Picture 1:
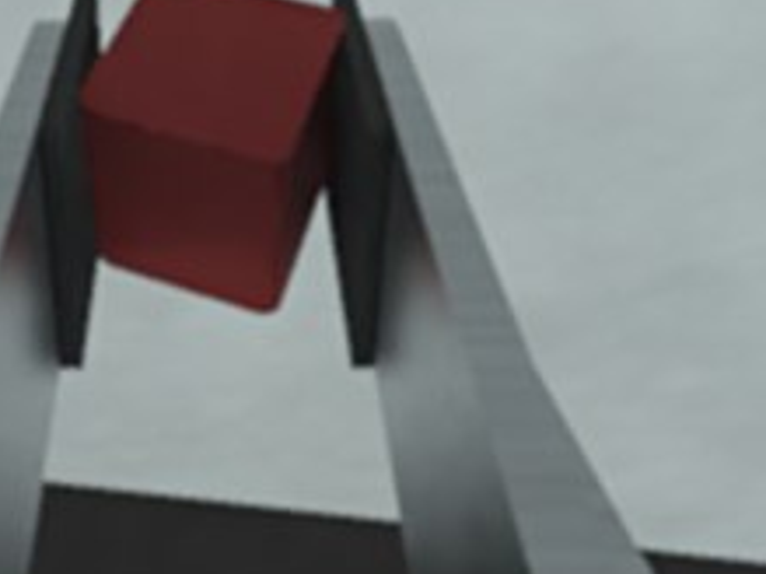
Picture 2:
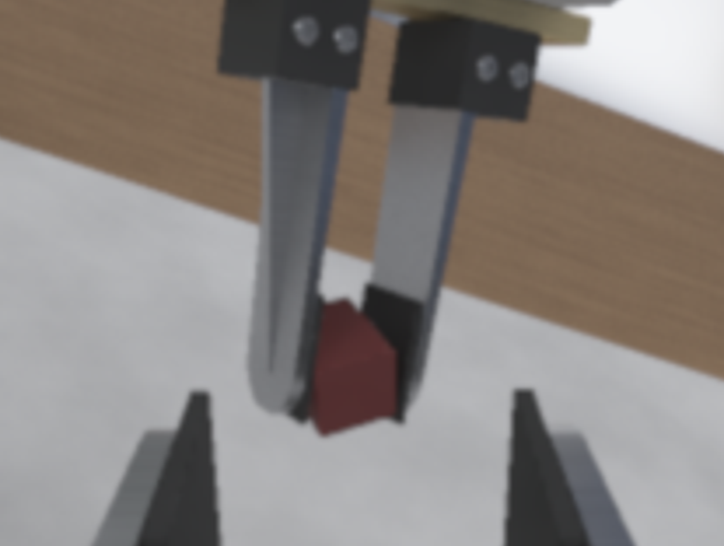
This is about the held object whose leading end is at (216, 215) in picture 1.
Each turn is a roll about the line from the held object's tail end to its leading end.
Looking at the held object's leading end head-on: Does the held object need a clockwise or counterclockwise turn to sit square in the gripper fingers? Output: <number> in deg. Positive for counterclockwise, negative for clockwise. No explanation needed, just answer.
-20

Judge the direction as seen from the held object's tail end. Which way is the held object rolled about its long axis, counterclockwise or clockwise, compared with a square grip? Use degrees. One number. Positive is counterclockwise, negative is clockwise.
-20

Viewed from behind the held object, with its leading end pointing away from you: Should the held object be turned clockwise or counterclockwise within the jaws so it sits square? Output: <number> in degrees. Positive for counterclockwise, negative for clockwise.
+20

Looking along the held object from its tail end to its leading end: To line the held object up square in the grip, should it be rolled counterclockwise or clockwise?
counterclockwise
